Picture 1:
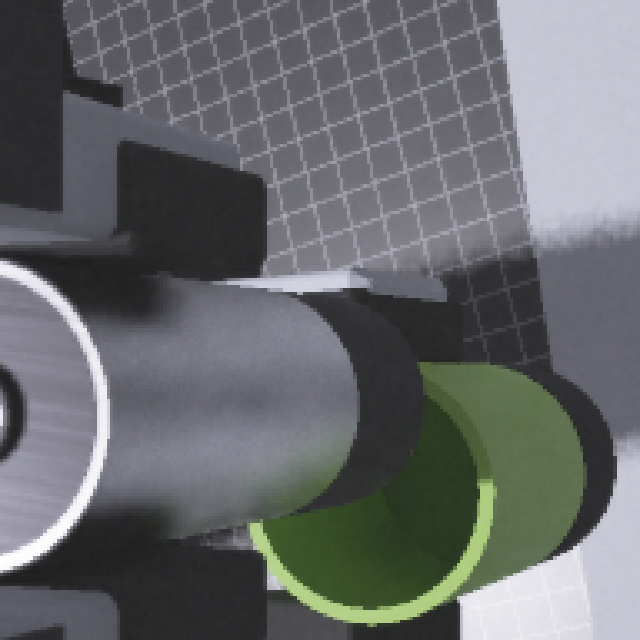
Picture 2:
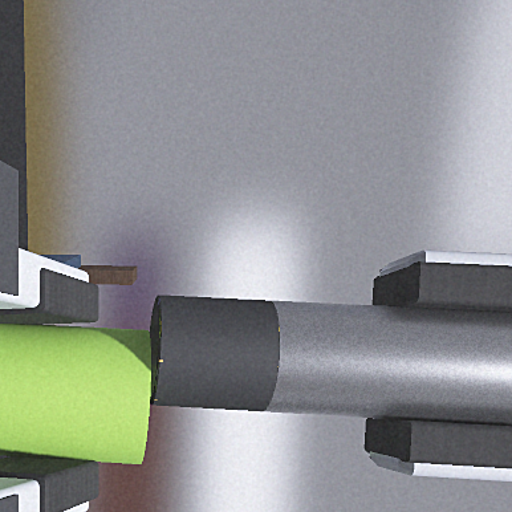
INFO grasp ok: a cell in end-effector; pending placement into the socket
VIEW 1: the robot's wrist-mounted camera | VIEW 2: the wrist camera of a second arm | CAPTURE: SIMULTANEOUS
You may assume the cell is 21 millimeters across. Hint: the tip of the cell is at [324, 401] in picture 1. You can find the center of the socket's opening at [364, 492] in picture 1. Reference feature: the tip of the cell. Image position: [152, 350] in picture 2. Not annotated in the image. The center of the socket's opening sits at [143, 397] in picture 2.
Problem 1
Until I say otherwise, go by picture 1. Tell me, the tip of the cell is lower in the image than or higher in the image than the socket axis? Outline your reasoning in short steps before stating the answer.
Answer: Tip at [324, 401], socket at [364, 492]
Gap along the axis ≈ 0.9 mm
Pushed straight in, it lands at [327, 401]
Its miss has a component of 94.8 px toward the top of the picture
Scale that way ≈ 10.01 px/mm
Offset = 94.8 / 10.01 = 9.5 mm
Answer: Higher
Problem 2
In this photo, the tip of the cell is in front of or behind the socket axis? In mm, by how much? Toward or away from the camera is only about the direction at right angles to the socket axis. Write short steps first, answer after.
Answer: Picture 1: tip at [324, 401], socket at [364, 492]
Picture 2: tip at [152, 350], socket at [143, 397]
Let g be the gap along the axis, d the offset away from picture 1's camera, and s the offset downward in picture 1
s ≈ -9.5 mm
In picture 1 it looks 2.1 mm out along the axis: 0.32 g + 0.94 d + 0.08 s = 2.1
In picture 2 it looks 1.2 mm out along the axis: 1.0 g + 0.09 d - 0.01 s = 1.2
Solving: g = 0.9 mm, d = 2.8 mm
Answer: Behind, 2.8 mm
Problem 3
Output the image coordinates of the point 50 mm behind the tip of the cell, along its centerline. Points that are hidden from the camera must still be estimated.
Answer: [103, 410]
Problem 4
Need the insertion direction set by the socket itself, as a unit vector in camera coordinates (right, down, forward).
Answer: [0.45, 0.01, 0.89]
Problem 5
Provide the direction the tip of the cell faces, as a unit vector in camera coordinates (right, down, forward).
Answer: [0.45, 0.01, 0.89]
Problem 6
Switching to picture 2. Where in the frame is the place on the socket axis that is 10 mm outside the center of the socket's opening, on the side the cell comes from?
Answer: [195, 400]
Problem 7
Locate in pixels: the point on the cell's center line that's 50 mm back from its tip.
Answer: [423, 364]
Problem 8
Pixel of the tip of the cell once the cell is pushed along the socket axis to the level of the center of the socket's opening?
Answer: [148, 349]
